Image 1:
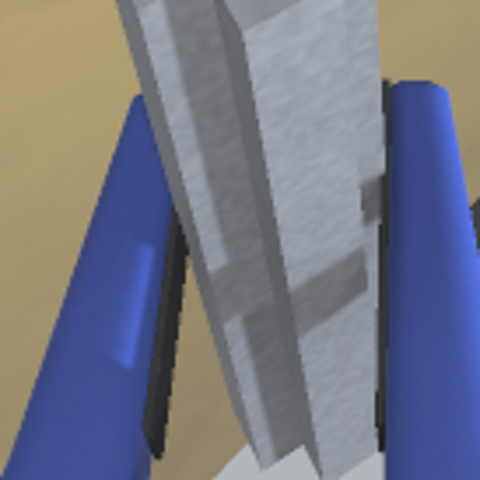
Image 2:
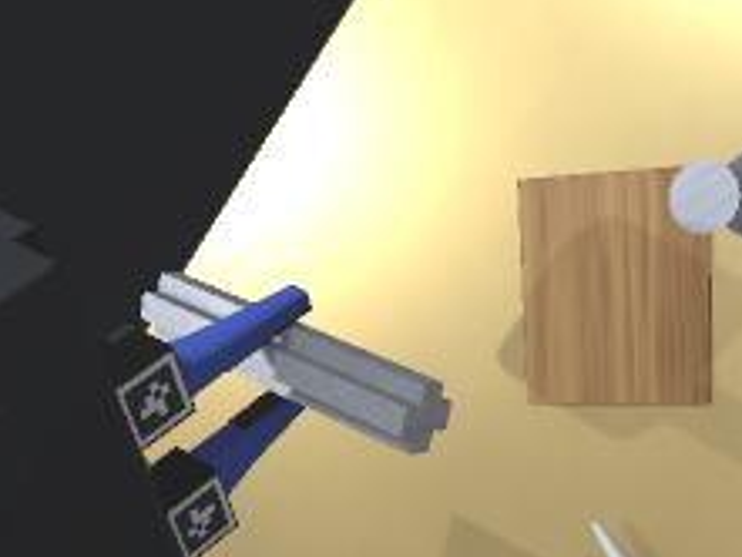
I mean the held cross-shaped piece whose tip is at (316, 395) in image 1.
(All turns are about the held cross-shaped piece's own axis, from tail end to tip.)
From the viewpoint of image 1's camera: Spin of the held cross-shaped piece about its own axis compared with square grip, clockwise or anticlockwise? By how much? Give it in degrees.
31° anticlockwise
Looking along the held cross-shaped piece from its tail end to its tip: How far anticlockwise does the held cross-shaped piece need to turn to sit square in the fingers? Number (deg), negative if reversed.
-31
